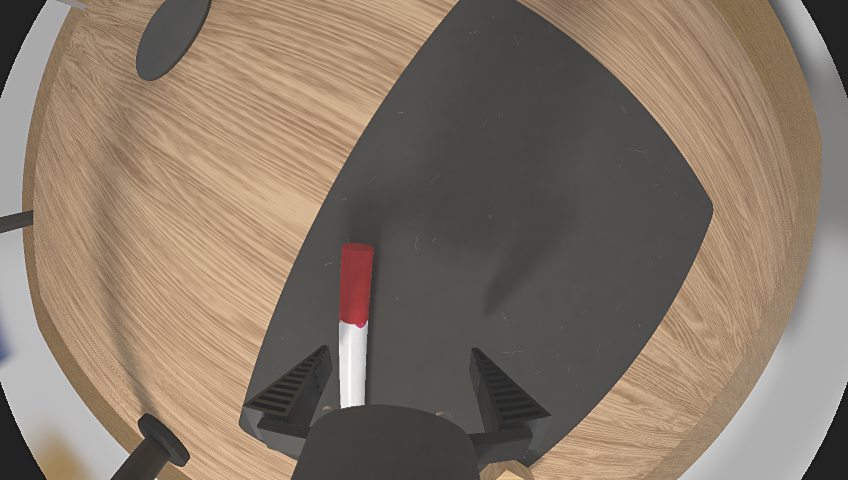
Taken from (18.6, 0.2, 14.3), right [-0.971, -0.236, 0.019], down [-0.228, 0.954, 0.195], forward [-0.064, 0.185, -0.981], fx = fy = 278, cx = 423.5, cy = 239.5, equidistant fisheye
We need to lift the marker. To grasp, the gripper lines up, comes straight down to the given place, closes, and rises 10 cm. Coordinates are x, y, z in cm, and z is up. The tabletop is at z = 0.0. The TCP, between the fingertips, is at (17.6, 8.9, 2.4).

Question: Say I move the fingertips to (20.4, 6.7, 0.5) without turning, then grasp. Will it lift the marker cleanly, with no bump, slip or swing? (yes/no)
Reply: yes

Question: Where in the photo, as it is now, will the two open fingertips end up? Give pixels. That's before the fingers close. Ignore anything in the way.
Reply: (297, 293) and (425, 297)

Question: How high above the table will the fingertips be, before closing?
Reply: 0.5 cm

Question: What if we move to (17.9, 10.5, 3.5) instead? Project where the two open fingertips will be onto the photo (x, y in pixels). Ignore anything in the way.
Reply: (318, 388) and (457, 394)

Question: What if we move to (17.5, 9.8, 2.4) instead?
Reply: (331, 369) and (466, 372)

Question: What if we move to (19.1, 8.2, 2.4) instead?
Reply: (305, 339) and (445, 344)

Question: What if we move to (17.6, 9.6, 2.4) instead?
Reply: (330, 367) and (466, 369)
